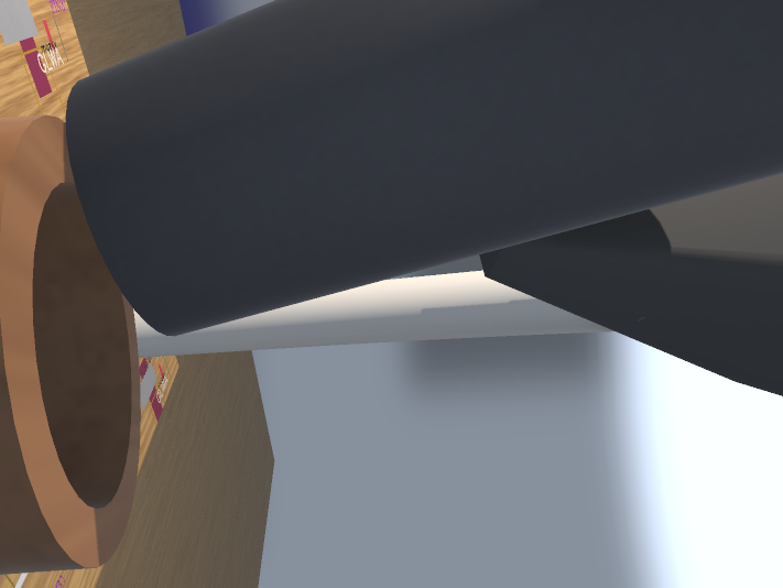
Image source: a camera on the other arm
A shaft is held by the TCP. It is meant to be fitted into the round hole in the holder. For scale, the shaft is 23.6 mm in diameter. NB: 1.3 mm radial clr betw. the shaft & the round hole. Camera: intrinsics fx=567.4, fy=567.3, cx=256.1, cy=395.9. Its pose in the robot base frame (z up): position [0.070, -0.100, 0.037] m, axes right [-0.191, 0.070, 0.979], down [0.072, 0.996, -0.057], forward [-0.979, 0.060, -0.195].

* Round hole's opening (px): x=95, y=349
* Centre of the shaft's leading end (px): x=141, y=214
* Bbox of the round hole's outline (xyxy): [32, 182, 131, 508]
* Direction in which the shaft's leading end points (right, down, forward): [-0.94, 0.22, 0.24]
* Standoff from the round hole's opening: 3.5 mm
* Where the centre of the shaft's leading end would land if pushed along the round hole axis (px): x=104, y=217
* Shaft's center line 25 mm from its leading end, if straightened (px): x=406, y=195
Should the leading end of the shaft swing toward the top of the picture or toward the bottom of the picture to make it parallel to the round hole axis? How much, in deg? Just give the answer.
12 deg up
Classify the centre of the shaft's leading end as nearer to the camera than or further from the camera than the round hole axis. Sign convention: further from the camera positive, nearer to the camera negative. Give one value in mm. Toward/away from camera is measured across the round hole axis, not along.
8.8
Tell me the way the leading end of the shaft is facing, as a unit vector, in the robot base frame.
[-0.04, 0.17, -0.99]
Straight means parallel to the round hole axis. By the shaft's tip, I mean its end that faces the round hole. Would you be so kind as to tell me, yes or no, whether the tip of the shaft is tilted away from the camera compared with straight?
Yes
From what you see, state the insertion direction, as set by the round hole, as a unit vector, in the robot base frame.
[0.20, 0.00, -0.98]
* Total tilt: 17 deg
